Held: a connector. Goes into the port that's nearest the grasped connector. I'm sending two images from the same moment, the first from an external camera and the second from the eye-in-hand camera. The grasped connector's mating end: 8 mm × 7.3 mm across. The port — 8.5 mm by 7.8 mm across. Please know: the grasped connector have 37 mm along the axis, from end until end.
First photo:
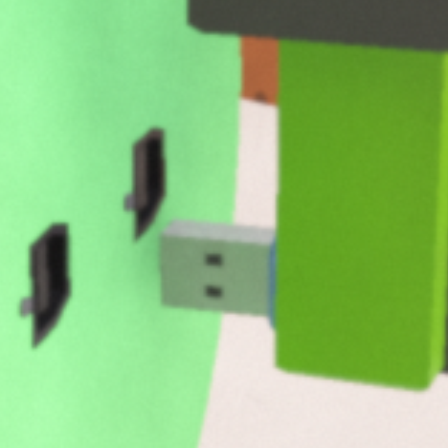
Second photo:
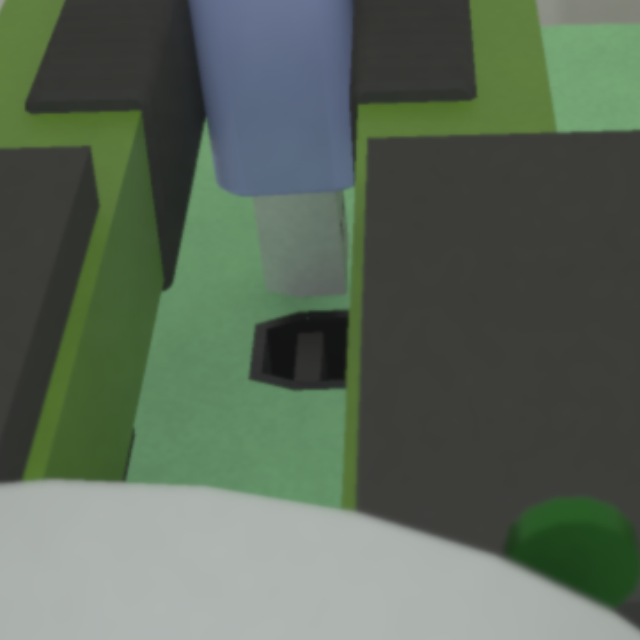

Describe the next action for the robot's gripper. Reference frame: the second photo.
Shift the connector 0.7 mm left and 8.5 mm toward the camera. Then guide it straight in.
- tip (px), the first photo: [170, 257]
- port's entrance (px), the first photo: [149, 178]
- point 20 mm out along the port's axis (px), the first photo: [343, 197]
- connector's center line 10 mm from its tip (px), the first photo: [265, 266]
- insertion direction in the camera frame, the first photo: [-0.89, -0.14, 0.43]
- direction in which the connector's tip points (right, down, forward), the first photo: [-0.90, -0.12, 0.41]
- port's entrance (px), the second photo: [308, 349]
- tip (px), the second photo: [307, 270]
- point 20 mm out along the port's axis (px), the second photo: [289, 157]
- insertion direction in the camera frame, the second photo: [0.06, 0.86, 0.50]
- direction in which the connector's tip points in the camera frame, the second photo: [0.08, 0.86, 0.51]
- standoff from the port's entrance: 2.1 mm
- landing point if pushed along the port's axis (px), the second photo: [309, 288]
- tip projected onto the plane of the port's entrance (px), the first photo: [151, 255]
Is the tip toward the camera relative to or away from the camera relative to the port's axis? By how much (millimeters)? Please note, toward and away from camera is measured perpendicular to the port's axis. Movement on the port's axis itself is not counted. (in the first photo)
3.6 mm away
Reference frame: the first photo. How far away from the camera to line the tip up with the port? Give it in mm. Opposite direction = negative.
-3.6
